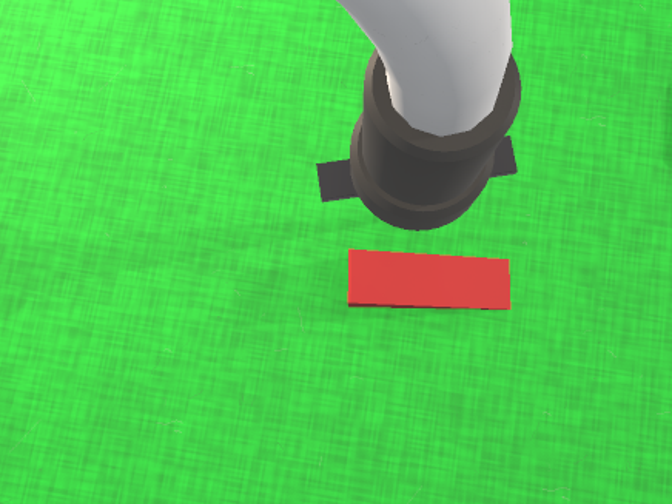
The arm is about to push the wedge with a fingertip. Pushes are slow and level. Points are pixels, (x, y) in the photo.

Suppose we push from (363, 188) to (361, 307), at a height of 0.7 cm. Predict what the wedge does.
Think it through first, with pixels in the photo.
In the photo, it goes mostly down.
The center of mass is at (407, 281).
The push's line passes left of the center of mass.
Pushing down, left of the center of mass, turns it counterclockwise.
Answer: It slides, and turns counterclockwise by about 40° (seen from above).
